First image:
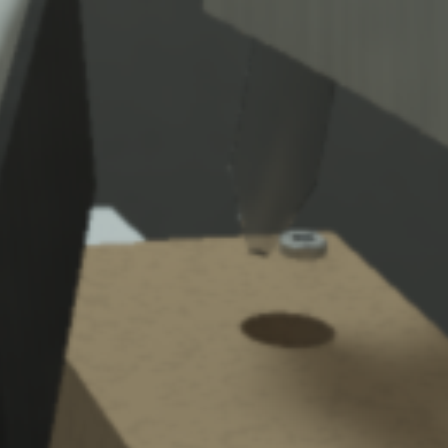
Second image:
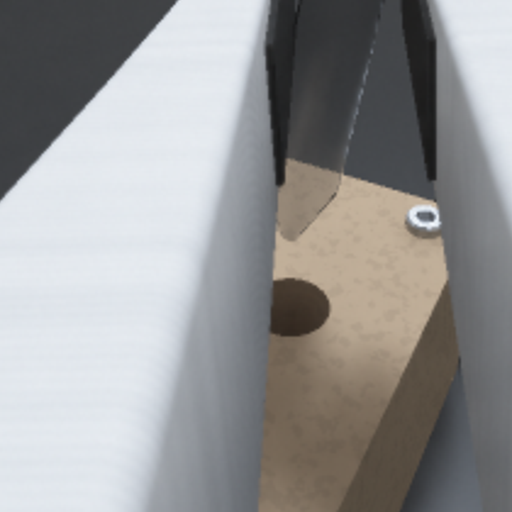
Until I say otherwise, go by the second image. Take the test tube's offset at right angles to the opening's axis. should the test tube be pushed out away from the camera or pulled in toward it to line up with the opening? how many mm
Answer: pulled in toward the camera, 4.4 mm
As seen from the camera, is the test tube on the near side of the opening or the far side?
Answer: far
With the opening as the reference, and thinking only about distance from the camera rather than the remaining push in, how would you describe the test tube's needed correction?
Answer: Closer to the camera
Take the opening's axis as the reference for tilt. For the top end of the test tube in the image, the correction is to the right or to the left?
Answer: left
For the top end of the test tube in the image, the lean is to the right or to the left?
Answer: right
